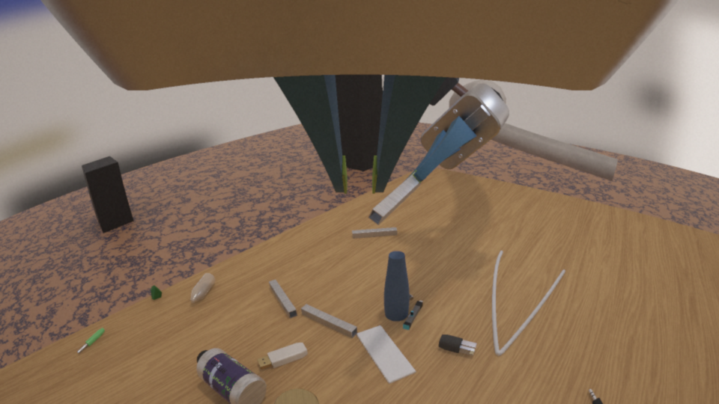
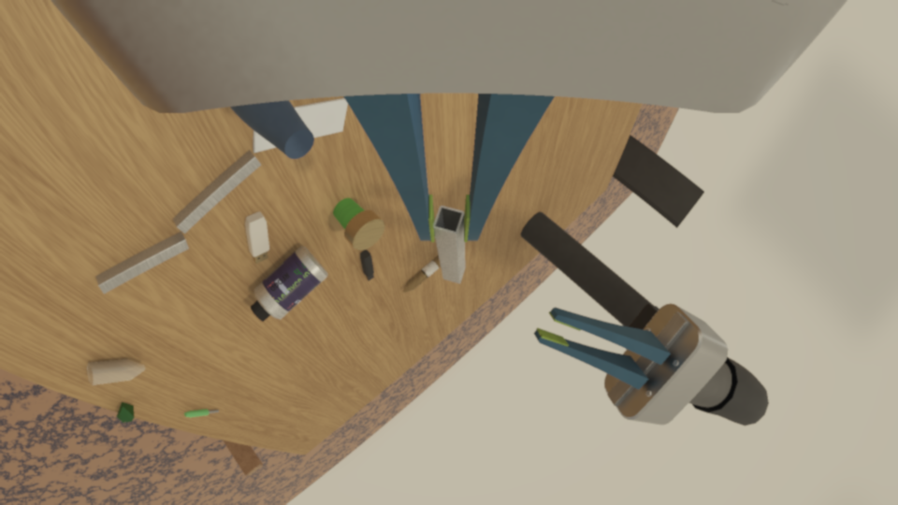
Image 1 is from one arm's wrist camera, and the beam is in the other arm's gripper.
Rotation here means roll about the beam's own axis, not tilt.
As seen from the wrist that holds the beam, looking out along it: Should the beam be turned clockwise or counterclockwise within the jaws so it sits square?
Counterclockwise
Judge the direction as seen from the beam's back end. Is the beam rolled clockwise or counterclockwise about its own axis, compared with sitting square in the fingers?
Clockwise
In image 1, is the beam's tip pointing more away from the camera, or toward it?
Toward
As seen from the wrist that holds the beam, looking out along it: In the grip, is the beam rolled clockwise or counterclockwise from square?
Clockwise
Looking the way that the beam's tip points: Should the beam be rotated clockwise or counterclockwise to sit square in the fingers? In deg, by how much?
17° counterclockwise
